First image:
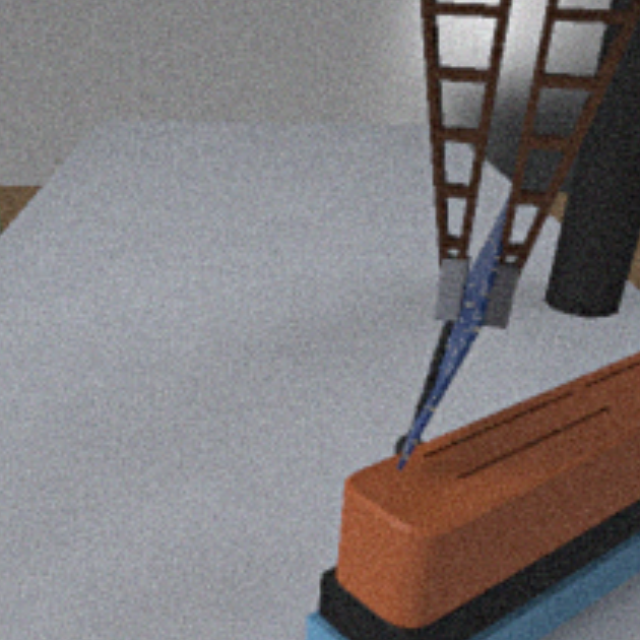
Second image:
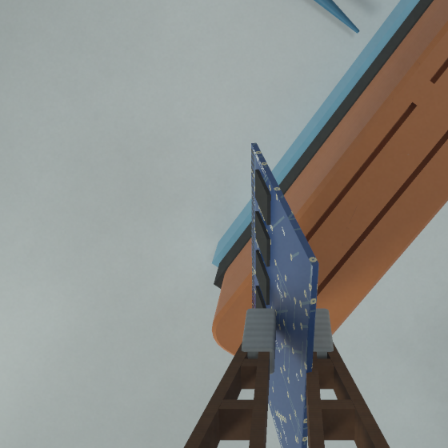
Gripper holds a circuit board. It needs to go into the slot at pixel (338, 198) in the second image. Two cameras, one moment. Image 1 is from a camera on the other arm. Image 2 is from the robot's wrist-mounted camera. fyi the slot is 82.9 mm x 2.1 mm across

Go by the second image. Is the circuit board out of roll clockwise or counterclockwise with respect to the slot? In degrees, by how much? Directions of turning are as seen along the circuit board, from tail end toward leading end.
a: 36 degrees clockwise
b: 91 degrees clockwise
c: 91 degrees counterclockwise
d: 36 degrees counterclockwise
d

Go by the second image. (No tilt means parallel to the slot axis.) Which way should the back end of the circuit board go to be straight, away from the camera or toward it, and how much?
Toward the camera, 12 degrees.

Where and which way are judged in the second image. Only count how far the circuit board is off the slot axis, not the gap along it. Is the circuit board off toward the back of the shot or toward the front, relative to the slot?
Toward the back

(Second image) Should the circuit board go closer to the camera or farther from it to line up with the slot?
Closer

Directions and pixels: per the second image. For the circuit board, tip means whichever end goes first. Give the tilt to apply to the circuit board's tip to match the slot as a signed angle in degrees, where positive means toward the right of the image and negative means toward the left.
+16°

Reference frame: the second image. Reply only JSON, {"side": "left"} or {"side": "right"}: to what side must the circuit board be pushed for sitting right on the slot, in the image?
{"side": "right"}

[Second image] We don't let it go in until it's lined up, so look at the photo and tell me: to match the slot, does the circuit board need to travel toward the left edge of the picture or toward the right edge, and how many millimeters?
Toward the right edge, 29.0 mm
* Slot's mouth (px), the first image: [503, 422]
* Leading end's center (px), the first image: [423, 391]
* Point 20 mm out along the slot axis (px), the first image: [515, 370]
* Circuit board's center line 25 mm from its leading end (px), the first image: [454, 334]
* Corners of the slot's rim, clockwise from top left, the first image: [424, 454], [568, 391], [573, 393], [428, 457]
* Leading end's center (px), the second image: [254, 254]
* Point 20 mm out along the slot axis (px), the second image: [344, 222]
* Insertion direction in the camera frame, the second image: [0.01, -0.26, 0.97]
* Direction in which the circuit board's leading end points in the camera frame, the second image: [-0.28, -0.43, 0.86]
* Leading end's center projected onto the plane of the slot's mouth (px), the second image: [256, 236]
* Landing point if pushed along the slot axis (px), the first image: [418, 427]

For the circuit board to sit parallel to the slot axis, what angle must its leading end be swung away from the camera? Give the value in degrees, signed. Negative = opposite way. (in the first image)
-12

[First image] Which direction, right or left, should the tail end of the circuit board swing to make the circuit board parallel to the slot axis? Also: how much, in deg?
16 degrees left

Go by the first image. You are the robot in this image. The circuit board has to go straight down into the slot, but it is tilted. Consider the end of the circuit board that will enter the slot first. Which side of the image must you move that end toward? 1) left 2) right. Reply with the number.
2
